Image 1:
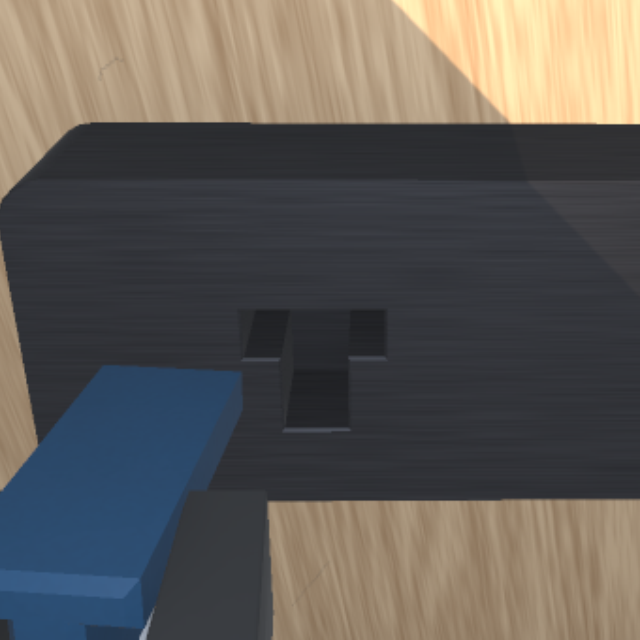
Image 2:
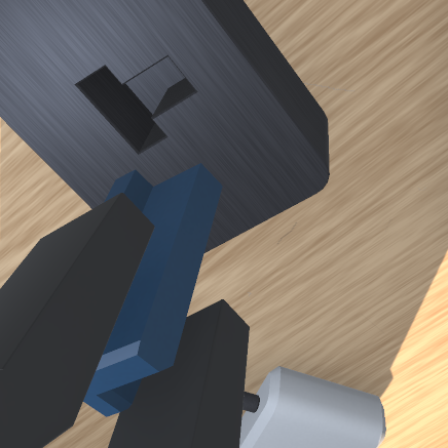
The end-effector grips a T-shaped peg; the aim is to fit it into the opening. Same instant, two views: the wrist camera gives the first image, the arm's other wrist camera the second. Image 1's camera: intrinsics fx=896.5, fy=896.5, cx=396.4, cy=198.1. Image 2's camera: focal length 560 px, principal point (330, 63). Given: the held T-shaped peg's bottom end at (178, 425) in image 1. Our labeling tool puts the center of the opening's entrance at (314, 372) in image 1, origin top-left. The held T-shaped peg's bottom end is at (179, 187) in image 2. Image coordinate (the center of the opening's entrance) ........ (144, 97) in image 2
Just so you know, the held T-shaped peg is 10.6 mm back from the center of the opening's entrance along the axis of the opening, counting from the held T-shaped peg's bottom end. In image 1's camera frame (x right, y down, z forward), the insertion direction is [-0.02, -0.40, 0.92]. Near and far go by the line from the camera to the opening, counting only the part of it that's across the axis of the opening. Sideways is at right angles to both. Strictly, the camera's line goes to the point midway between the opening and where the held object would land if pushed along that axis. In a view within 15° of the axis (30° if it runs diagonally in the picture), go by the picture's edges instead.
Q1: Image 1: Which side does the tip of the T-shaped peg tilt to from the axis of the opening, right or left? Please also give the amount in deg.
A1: 6 deg right
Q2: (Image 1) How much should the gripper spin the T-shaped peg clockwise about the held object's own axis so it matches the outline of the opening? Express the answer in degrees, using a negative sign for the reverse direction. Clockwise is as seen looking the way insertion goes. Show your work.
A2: Across its tip, its midline runs from (121, 422) to (236, 428)
Matched to the opening, that would run from (121, 422) to (236, 427)
So it's rolled about 0°
Answer: 0
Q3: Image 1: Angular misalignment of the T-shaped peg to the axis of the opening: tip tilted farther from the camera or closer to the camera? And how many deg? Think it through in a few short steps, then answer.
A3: If it were straight, the T-shaped peg would be seen about 39° from end-on
It's seen about 35° from end-on
Its back end leans 39 - 35 = 4° closer to the camera, so its tip points farther from the camera
Answer: 4 deg farther
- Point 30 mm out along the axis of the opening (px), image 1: (293, 559)
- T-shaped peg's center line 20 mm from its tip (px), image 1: (112, 543)
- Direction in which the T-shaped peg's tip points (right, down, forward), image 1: [0.07, -0.29, 0.95]
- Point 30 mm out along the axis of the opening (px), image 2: (80, 197)
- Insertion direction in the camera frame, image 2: [-0.02, -0.40, 0.92]
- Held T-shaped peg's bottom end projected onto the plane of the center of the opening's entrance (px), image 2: (191, 154)
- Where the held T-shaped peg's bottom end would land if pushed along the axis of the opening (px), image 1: (196, 370)
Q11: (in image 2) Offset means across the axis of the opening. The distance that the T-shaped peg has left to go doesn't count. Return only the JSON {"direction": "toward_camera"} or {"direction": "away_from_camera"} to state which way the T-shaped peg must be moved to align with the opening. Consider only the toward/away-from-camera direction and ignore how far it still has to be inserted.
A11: {"direction": "toward_camera"}
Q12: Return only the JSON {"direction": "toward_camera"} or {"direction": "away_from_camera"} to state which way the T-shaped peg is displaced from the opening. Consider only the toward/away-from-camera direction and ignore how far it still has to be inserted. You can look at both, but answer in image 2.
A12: {"direction": "away_from_camera"}
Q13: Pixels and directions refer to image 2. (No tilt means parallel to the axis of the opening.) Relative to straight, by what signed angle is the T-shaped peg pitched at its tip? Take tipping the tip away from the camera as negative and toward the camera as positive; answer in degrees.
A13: +8°
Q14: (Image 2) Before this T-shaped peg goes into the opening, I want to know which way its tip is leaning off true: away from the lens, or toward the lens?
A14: Toward the lens
